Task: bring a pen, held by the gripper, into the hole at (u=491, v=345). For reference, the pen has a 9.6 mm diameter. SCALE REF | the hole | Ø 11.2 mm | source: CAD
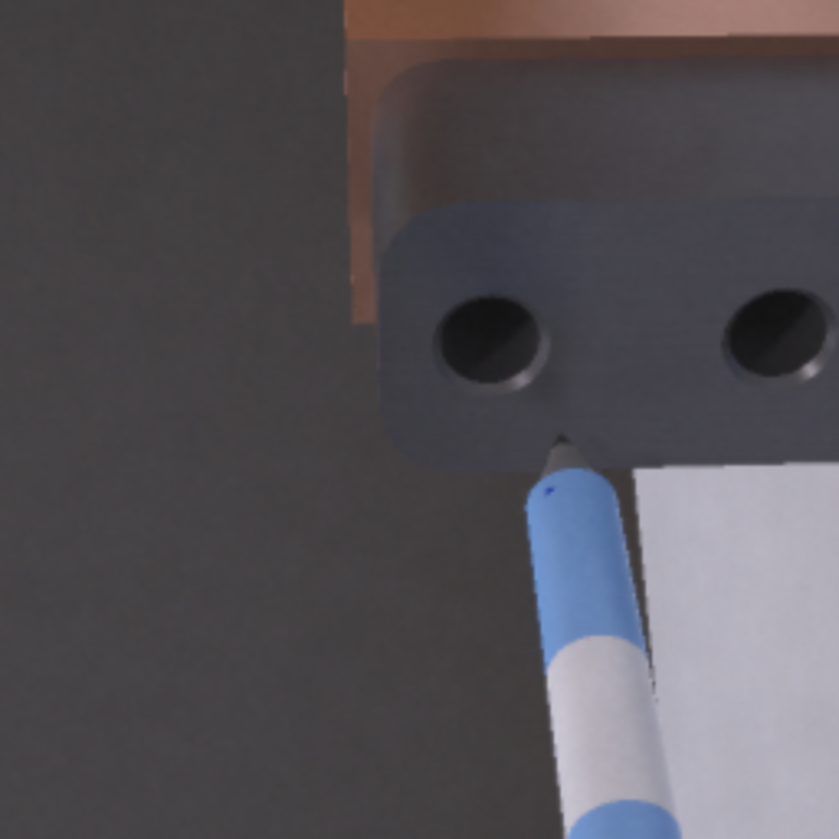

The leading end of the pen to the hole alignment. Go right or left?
left
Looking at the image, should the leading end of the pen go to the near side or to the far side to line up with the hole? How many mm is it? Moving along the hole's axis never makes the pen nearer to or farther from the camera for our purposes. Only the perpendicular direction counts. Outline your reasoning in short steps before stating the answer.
Leading end at (561, 437), hole at (491, 345)
Gap along the axis ≈ 3.8 mm
Pushed straight in, it lands at (557, 419)
Its miss has a component of 84.3 px to the far side
Scale that way ≈ 7.48 px/mm
Offset = 84.3 / 7.48 = 11.3 mm
Answer: near side, 11.3 mm
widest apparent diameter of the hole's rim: 101 px
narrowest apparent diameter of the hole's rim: 86 px
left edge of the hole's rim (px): (441, 354)
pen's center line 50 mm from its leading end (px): (610, 752)
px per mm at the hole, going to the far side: 7.7
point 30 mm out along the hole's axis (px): (516, 505)
